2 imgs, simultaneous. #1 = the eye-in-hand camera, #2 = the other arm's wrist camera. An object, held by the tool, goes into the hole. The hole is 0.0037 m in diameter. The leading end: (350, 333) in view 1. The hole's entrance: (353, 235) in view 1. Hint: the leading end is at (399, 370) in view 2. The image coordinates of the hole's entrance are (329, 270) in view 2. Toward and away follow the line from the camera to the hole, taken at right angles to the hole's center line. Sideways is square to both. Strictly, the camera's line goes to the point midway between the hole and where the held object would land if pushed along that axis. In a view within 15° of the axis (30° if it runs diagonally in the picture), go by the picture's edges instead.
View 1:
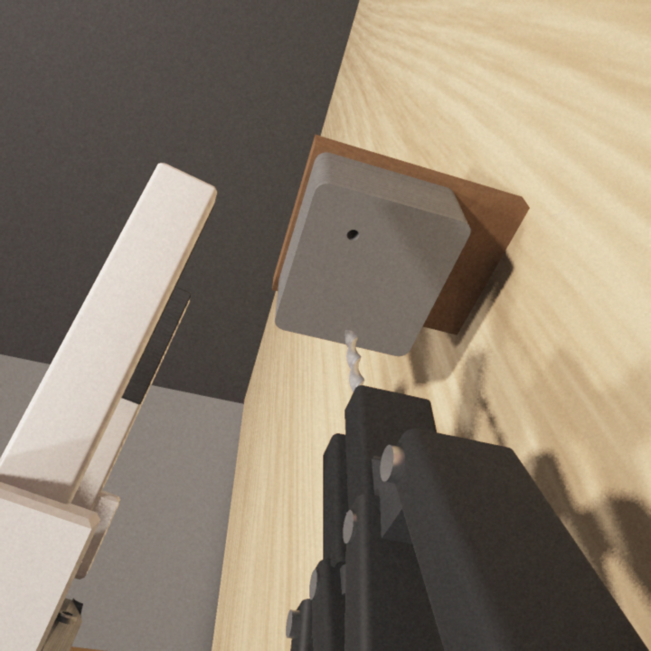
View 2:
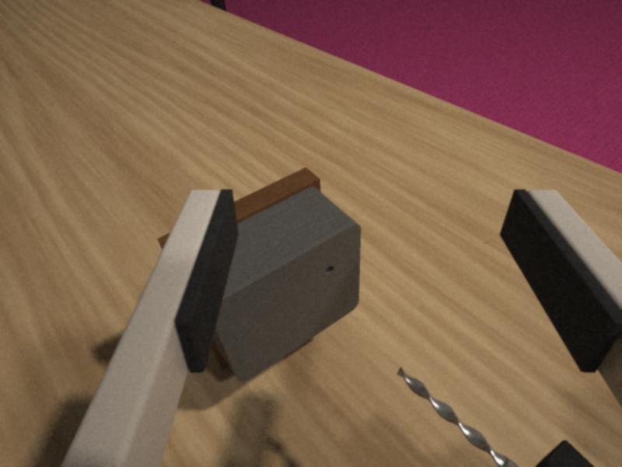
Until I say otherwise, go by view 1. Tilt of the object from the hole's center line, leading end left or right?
Left
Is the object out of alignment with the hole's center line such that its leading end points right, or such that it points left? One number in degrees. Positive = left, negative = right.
2
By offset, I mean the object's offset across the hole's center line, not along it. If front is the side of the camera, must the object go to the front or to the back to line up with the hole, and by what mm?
To the front, 5.5 mm.
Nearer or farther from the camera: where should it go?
nearer
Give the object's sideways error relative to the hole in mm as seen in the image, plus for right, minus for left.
-2.9 mm
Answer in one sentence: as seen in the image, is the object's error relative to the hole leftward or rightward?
Its error is leftward.
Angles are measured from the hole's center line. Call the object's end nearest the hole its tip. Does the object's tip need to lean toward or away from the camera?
It needs to lean toward the camera.
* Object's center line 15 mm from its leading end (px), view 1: (355, 369)
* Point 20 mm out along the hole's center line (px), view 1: (356, 271)
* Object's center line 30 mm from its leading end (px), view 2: (500, 460)
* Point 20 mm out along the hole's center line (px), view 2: (368, 311)
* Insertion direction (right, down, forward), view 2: [-0.58, -0.56, 0.59]
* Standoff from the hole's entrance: 39.6 mm
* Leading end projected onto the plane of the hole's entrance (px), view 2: (313, 278)
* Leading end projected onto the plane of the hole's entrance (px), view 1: (344, 252)
